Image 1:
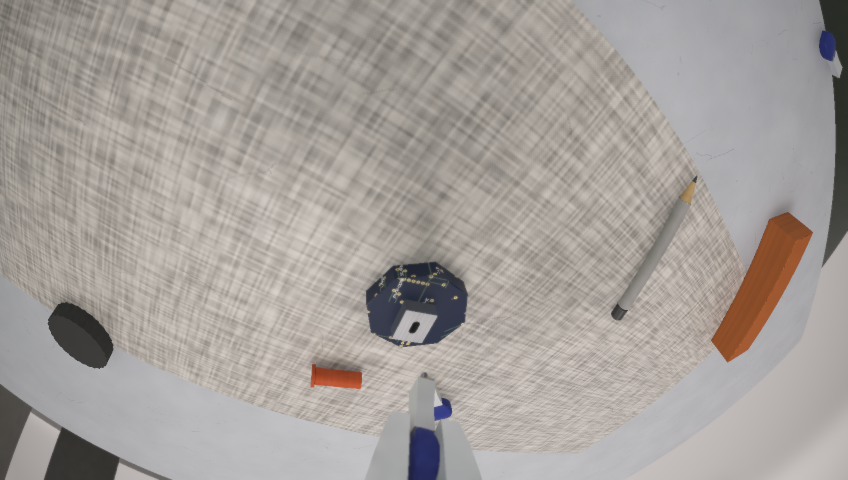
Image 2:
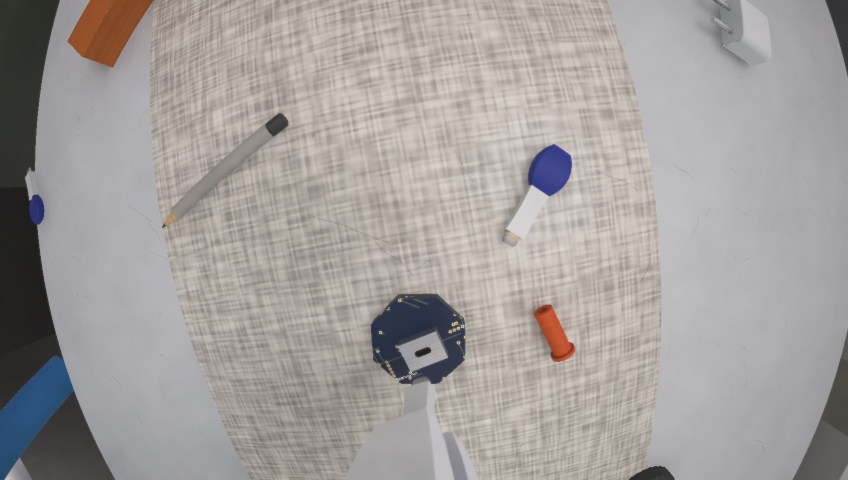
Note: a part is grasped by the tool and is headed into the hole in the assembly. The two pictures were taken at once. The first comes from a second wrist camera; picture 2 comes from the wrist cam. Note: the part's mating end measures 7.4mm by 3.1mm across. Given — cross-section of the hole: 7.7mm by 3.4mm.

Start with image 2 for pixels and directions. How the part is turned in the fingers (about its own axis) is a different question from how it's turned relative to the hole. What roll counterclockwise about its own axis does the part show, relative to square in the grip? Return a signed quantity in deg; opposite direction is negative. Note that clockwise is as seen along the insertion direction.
-9

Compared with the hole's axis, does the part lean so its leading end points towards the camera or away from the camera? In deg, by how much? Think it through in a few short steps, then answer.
Leading end at x=421, y=379
10 mm back along its center line: x=419, y=398
If it were straight, that would be at x=420, y=393
The difference has a component of 6.3 px away from the camera
At about 2.34 px/mm, that's 6.3 / 2.34 = 2.7 mm
Its tail end leans asin(2.7 / 10) = 16° that way, so its leading end points towards the camera
=> Towards, 16°
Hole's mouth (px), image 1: x=414, y=327
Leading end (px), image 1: x=422, y=377
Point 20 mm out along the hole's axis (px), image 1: x=420, y=365
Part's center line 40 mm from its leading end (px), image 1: x=417, y=467
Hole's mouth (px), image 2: x=422, y=352
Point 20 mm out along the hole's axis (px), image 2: x=421, y=373
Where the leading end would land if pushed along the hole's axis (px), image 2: x=422, y=352
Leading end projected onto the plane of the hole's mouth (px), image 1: x=414, y=327

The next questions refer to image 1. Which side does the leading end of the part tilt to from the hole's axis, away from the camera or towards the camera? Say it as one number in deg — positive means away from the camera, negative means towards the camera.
13

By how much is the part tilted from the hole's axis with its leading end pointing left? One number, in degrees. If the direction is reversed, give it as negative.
-9

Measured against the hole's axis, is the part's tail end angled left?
Yes
